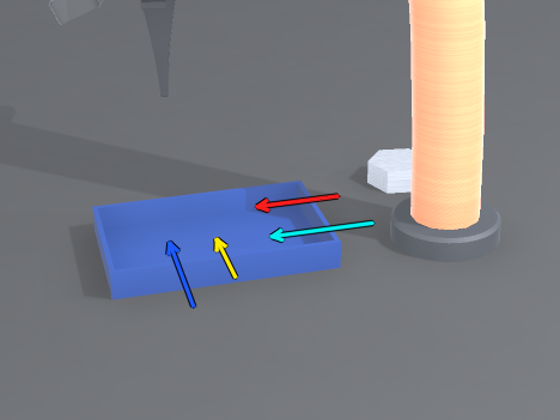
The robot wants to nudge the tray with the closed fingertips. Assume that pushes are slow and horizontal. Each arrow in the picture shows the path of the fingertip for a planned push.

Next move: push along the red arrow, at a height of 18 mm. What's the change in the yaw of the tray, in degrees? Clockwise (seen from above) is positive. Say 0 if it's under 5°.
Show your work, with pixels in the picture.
The push goes from [337, 196] to [257, 206].
In the picture, it goes mostly left.
The center of mass is at [213, 241]. Projected to the push's height, it's at [212, 229].
The push's line passes above the center of mass.
Pushing left, above the center of mass, turns it counterclockwise.
Answer: -8
